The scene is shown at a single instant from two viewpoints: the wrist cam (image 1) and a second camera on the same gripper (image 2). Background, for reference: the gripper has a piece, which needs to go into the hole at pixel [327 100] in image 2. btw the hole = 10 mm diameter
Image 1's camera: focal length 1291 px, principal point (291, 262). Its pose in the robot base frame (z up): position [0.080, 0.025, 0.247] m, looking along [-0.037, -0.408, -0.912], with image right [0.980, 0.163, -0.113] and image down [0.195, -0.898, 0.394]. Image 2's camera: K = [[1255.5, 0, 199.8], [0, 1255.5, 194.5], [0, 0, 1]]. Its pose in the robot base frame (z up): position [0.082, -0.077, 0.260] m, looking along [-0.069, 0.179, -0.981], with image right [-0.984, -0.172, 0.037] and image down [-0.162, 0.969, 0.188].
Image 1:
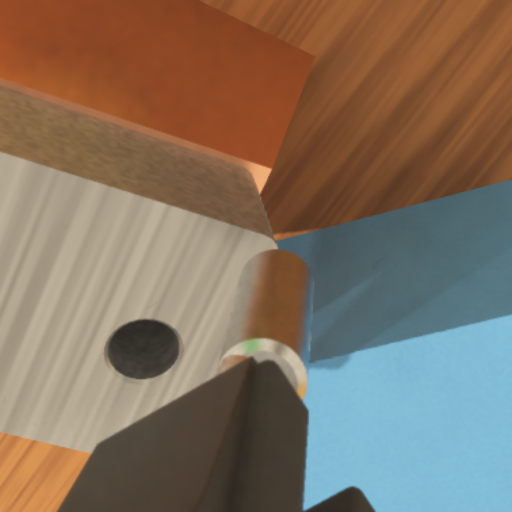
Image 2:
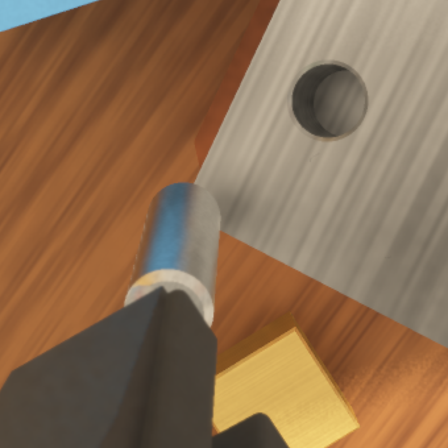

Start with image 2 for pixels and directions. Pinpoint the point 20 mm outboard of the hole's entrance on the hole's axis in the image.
(301, 96)
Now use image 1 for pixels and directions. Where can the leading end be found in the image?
(276, 282)
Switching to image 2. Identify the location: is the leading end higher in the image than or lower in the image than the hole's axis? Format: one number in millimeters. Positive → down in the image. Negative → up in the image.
15.1
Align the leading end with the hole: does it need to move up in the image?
yes
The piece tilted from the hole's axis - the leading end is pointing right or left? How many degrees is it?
left, 12°
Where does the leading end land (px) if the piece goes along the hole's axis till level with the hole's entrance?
(202, 210)
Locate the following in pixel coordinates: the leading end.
(184, 215)
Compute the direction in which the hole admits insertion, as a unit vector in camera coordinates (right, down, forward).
[0.25, -0.05, 0.97]
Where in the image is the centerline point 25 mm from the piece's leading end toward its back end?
(173, 283)
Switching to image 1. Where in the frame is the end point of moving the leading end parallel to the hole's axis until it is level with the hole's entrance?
(264, 244)
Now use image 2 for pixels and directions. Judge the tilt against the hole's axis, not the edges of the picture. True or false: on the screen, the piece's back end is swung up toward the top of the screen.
False
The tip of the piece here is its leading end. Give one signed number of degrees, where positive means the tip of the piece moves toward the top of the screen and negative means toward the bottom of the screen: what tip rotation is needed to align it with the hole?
-14
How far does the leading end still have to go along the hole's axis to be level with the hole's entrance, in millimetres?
9.9 mm
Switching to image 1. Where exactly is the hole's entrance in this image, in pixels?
(144, 352)
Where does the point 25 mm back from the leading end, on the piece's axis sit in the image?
(265, 353)
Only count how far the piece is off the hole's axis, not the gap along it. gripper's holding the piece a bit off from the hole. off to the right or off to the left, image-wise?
to the right
